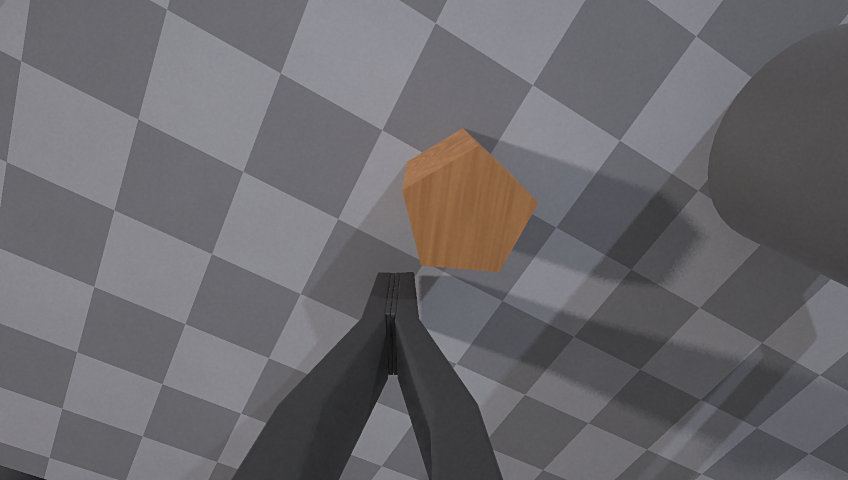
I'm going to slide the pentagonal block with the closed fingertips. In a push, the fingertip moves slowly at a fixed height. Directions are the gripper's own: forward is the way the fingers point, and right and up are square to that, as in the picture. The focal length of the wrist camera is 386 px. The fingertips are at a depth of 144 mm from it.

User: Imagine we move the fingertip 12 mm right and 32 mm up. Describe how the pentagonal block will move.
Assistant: It slides, and turns clockwise by about 5° (seen from above).

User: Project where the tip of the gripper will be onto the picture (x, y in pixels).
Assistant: [428, 219]

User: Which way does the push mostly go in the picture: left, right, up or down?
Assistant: up

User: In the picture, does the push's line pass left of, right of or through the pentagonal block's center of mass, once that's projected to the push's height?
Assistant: Left of it

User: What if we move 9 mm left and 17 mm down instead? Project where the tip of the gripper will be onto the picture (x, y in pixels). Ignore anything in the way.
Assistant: [376, 337]
